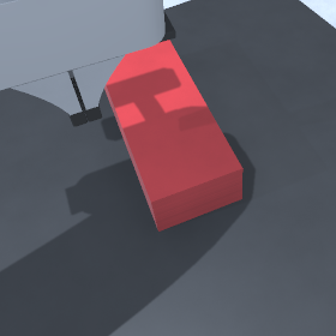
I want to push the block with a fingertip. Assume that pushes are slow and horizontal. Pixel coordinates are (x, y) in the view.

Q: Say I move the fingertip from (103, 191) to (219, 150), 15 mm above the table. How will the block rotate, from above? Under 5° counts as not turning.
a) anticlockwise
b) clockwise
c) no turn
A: a
